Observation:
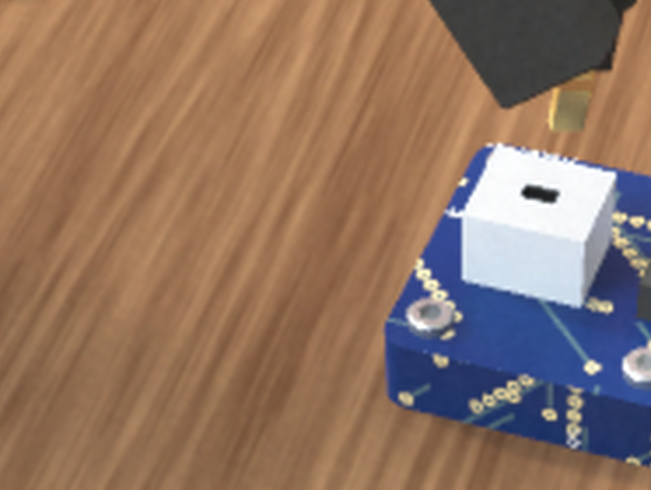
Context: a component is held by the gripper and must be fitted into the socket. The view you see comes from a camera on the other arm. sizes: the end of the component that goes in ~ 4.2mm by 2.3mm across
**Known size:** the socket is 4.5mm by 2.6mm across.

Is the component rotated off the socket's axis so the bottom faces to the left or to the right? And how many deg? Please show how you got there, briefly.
Bottom at x=565, y=125
10 mm back along its center line: x=579, y=57
If it were straight, that would be at x=569, y=54
The difference has a component of 10.3 px to the right
At about 8.44 px/mm, that's 10.3 / 8.44 = 1.2 mm
Its top leans asin(1.2 / 10) = 7° that way, so its bottom points to the left
Final answer: left, 7°
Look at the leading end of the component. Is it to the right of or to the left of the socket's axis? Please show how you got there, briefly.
Bottom at x=565, y=125, socket at x=540, y=193
Gap along the axis ≈ 10.9 mm
Pushed straight in, it lands at x=562, y=198
Its miss has a component of 22.4 px to the right
Scale that way ≈ 7.88 px/mm
Offset = 22.4 / 7.88 = 2.8 mm
Final answer: right
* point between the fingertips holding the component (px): x=584, y=27
